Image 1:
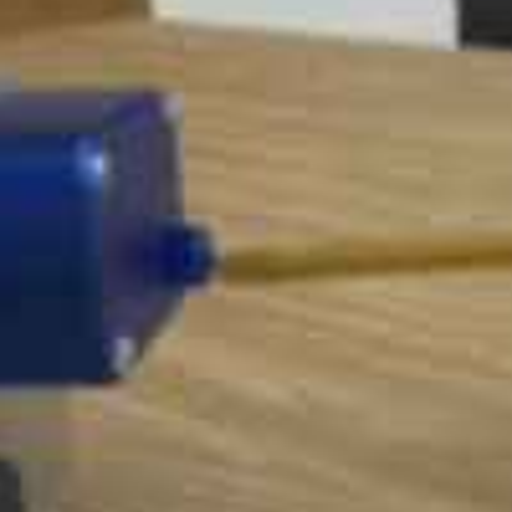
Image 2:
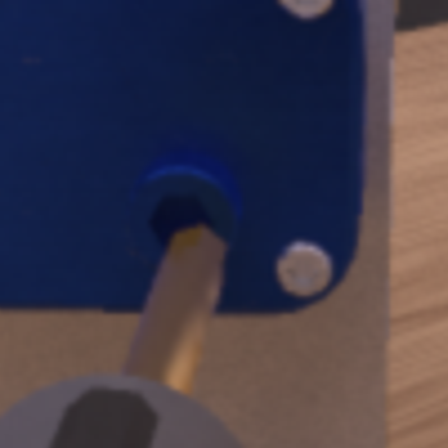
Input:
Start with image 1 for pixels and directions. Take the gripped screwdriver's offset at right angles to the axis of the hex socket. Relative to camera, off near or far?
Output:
Far

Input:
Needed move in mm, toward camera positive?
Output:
2 mm

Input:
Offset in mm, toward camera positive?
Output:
-2 mm

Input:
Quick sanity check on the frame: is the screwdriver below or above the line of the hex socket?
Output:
Below

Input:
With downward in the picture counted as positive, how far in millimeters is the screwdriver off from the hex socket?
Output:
+2 mm

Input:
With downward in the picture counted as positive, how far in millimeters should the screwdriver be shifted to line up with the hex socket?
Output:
-2 mm

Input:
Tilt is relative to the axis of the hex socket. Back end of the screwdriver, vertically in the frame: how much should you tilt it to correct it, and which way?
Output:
3°, down

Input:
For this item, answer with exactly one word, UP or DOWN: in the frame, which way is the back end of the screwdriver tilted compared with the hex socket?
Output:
UP
